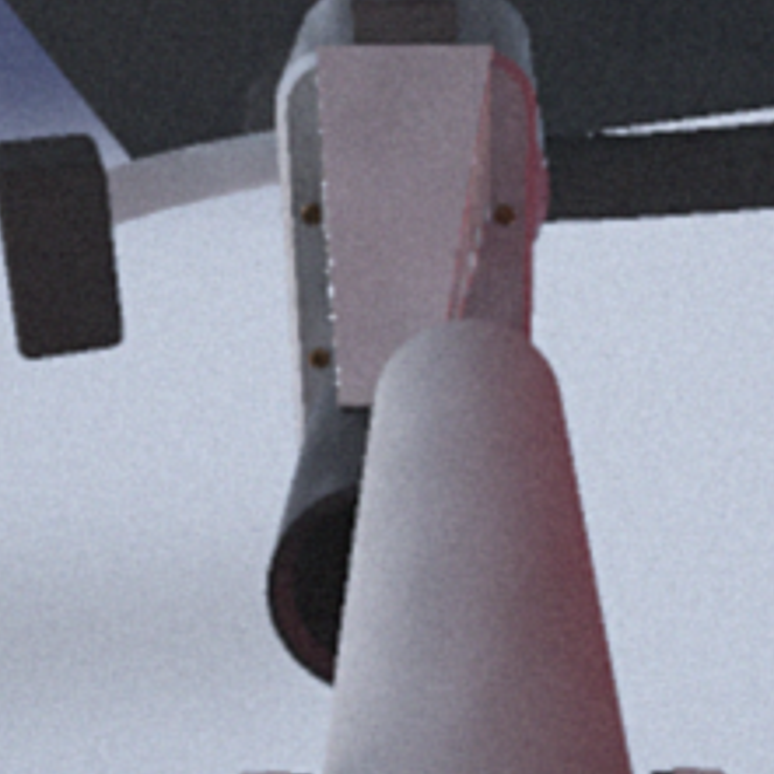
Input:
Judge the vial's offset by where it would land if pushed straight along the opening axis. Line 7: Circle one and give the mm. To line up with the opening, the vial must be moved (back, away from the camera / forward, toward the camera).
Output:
Back, away from the camera, 31.4 mm
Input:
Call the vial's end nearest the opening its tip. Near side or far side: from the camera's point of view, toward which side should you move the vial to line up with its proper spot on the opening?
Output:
Far side
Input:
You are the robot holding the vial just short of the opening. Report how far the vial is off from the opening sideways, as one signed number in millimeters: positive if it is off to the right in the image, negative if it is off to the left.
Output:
+9.2 mm
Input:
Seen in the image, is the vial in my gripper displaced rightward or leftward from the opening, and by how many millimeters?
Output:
Rightward, 9.2 mm
